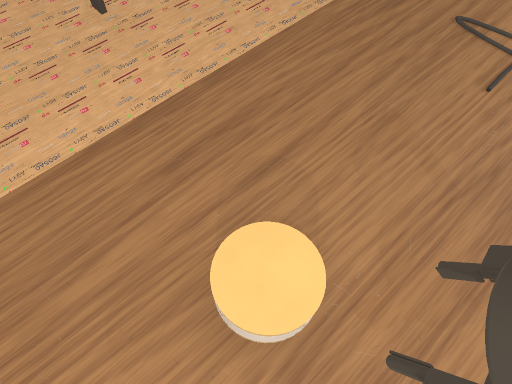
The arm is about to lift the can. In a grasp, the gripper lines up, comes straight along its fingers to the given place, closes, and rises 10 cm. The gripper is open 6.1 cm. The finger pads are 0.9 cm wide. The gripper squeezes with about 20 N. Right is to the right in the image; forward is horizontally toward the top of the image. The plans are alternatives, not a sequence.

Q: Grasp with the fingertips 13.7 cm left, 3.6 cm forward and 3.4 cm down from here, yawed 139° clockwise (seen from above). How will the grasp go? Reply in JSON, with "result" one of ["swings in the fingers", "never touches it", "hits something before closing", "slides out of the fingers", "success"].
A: {"result": "never touches it"}

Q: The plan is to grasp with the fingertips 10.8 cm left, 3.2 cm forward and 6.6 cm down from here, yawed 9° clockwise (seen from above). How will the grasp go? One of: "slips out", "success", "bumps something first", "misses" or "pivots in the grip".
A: bumps something first
